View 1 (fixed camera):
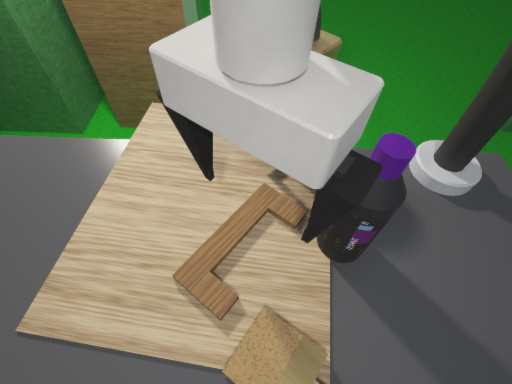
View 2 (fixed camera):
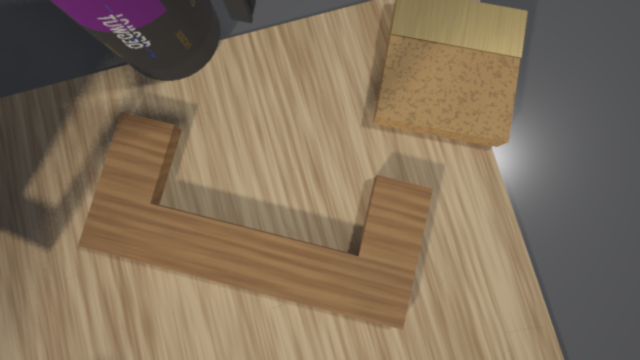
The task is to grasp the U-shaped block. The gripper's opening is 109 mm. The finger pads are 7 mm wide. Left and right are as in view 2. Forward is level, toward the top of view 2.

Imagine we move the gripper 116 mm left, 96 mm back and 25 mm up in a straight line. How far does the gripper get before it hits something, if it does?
All the way
